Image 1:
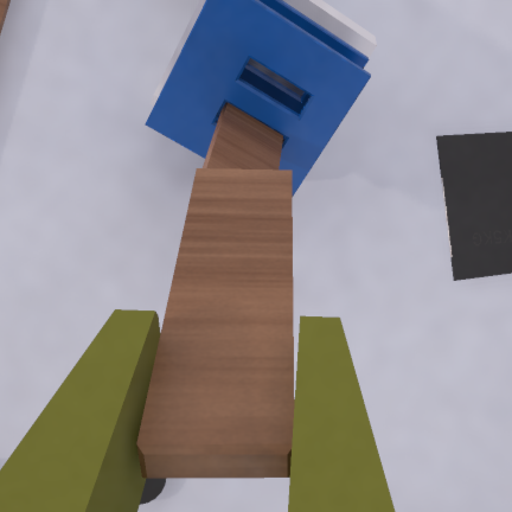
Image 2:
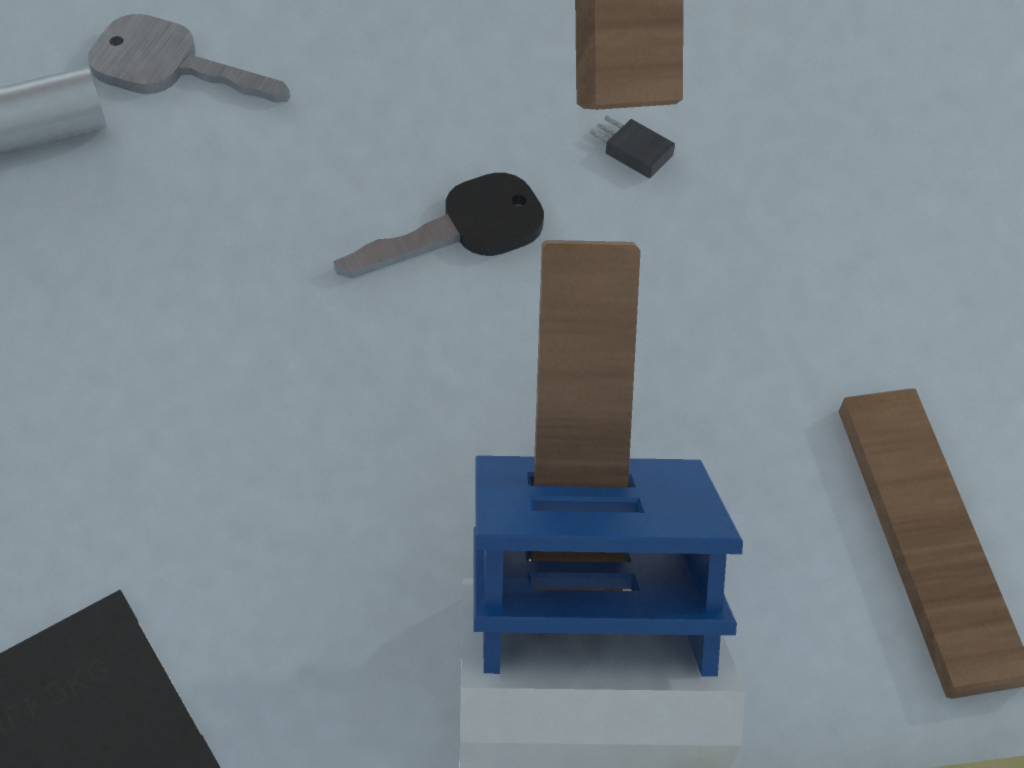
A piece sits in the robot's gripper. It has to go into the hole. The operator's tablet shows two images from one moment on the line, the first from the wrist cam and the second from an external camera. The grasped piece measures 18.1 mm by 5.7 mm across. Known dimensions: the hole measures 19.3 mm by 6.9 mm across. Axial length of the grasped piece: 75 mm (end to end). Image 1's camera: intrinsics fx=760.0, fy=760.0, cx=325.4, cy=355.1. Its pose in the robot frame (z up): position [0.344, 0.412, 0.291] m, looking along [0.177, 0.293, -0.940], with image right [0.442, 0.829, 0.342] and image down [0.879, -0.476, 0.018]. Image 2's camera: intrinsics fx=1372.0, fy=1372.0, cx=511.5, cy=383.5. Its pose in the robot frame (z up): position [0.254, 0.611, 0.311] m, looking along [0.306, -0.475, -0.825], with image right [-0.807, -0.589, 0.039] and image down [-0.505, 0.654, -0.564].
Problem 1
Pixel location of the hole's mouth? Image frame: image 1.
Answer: [275, 88]
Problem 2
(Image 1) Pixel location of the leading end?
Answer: [245, 181]
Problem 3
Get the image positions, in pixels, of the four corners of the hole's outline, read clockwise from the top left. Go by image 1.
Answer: [250, 58], [311, 96], [298, 117], [238, 80]
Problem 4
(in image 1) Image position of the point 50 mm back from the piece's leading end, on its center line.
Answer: [229, 337]
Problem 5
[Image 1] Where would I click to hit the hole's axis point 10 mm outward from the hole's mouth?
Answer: [272, 101]
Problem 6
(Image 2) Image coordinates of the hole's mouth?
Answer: [586, 504]
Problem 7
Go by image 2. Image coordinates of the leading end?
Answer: [630, 106]
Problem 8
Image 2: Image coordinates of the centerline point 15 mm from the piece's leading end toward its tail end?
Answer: [629, 14]
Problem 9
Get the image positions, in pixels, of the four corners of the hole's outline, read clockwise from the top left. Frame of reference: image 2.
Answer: [533, 496], [636, 498], [640, 511], [535, 509]
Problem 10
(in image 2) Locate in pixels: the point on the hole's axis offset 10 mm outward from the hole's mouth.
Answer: [588, 452]
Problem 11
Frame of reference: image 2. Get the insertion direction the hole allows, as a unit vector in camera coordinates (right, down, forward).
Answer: [-0.03, 0.97, 0.26]
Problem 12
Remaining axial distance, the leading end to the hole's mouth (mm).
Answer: 73 mm
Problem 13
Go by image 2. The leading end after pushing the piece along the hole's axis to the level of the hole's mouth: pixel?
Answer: [610, 512]
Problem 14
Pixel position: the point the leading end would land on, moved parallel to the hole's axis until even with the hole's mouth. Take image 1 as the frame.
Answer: [269, 67]
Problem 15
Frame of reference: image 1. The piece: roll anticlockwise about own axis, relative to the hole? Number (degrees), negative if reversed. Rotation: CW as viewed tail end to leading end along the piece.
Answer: 30
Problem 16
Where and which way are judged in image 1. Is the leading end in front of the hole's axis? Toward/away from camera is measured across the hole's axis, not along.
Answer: yes
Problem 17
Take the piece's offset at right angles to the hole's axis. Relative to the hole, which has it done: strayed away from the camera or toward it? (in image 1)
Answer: toward
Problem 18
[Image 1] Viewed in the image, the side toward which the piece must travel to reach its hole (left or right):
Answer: Right
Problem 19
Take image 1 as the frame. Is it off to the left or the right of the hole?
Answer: left
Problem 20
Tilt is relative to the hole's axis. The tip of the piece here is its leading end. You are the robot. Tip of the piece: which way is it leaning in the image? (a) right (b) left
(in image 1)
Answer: b
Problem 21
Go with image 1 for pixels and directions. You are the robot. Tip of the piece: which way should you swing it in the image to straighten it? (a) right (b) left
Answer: a
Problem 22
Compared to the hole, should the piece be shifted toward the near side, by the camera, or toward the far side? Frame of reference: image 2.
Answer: Toward the far side, 4 mm.
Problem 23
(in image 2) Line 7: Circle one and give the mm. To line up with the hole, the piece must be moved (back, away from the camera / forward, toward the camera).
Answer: Back, away from the camera, 4 mm
